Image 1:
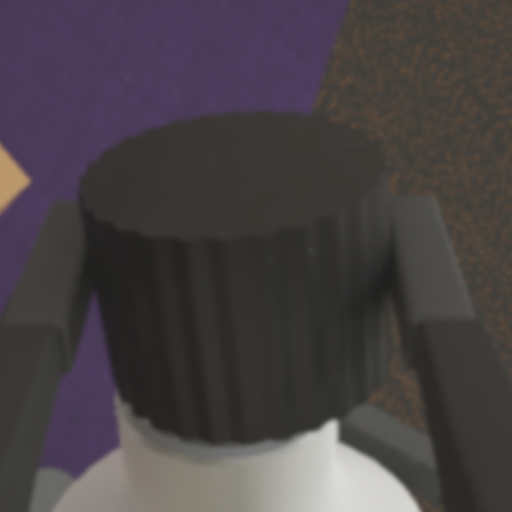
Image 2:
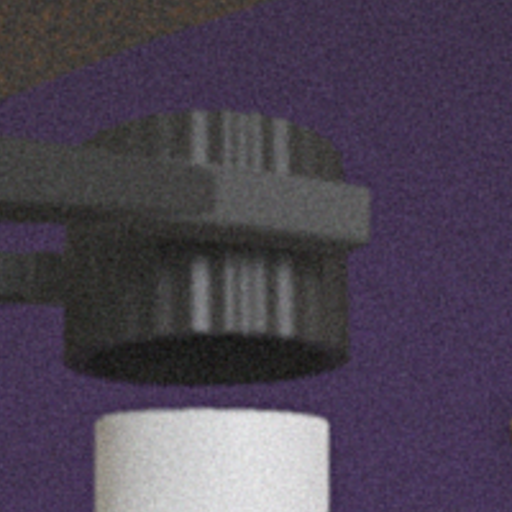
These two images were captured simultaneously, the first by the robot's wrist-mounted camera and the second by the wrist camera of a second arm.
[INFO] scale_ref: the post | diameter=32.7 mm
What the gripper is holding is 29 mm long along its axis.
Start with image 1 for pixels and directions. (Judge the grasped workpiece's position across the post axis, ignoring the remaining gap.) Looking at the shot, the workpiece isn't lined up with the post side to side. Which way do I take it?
Left
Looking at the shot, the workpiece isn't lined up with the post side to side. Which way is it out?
Right
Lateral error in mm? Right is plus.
3.8 mm
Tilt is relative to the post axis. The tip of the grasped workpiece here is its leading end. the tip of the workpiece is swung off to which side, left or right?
right
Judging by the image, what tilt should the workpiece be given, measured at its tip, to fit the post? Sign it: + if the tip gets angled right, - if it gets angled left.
-4°
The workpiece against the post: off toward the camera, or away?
toward the camera
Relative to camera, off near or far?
Near
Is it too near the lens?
Yes
